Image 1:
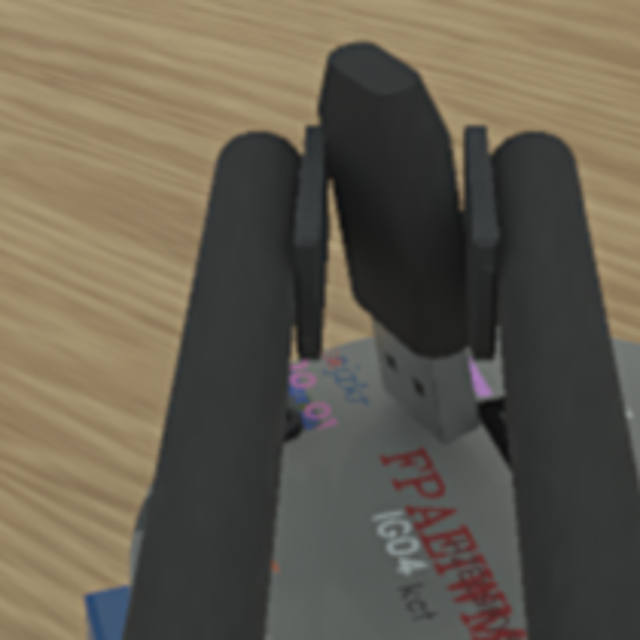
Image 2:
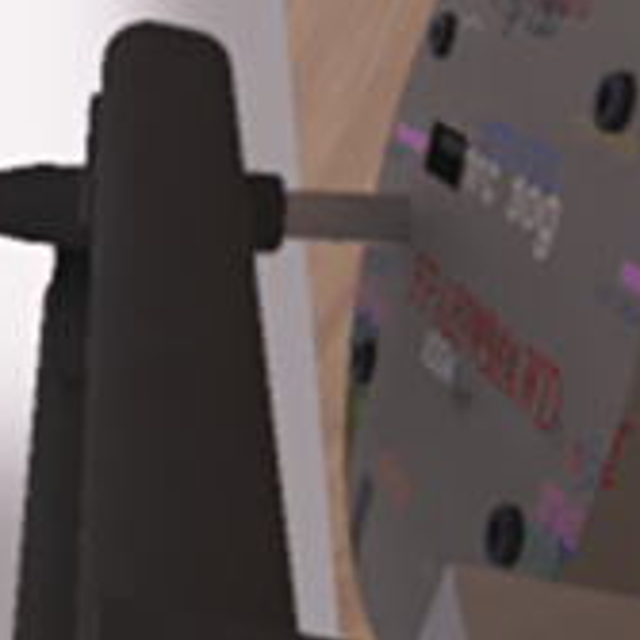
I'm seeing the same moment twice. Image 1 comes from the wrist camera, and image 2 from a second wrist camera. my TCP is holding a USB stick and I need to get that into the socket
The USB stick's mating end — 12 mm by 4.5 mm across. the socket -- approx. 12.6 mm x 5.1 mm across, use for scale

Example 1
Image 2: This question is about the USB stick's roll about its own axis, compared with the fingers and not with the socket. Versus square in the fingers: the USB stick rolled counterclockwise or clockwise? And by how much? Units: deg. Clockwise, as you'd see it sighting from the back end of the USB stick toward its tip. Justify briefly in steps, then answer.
Across its tip, its midline runs from [394, 244] to [395, 196]
Square in the fingers, that would run from [391, 240] to [398, 199]
So it's rolled about 32° counterclockwise
Final answer: Counterclockwise, 32°

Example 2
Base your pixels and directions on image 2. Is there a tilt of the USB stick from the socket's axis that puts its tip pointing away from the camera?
No

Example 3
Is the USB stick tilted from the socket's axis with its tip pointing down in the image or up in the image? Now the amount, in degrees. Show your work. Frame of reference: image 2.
Tip at [394, 220]
30 mm back along its center line: [81, 206]
If it were straight, that would be at [88, 158]
The difference has a component of 49.1 px down in the image
At about 10.7 px/mm, that's 49.1 / 10.7 = 4.6 mm
Its back end leans asin(4.6 / 30) = 9° that way, so its tip points up in the image
Final answer: Up, 9°

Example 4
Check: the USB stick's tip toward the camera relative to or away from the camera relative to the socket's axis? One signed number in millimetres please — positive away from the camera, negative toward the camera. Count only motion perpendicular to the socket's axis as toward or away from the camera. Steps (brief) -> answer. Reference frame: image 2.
Image 2: tip at [394, 220], socket at [445, 154]
Image 1: tip at [431, 408], socket at [513, 434]
Let g be the gap along the axis, d the offset away from image 2's camera, and s the offset downward in image 2
s ≈ 7.1 mm
In image 2 it looks 3.4 mm out along the axis: 0.95 g + 0.3 d - 0.01 s = 3.4
In image 1 it looks -8.6 mm across the axis (right is positive): -0.52 d - 0.86 s = -8.6
Solving: g = 2.1 mm, d = 4.8 mm
Final answer: 4.8

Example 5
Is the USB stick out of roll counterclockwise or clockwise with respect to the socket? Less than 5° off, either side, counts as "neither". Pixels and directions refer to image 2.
Counterclockwise
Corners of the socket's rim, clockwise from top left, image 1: [469, 403], [514, 394], [560, 466], [513, 476]
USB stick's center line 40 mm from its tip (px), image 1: [373, 70]
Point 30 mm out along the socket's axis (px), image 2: [132, 88]
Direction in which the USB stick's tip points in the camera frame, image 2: [0.99, 0.05, 0.10]
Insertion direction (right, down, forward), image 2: [0.97, 0.20, 0.13]
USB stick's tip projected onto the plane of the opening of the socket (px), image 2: [415, 224]
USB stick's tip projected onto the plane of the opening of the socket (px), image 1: [430, 425]

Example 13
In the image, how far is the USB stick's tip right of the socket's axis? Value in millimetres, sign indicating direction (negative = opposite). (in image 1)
-8.6

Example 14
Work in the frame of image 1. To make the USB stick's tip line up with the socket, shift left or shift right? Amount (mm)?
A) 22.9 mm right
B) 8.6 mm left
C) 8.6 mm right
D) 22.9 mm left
C

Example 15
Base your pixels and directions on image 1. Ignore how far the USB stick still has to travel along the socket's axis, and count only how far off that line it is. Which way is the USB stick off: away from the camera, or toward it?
away

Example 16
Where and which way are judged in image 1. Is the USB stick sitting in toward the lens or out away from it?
out
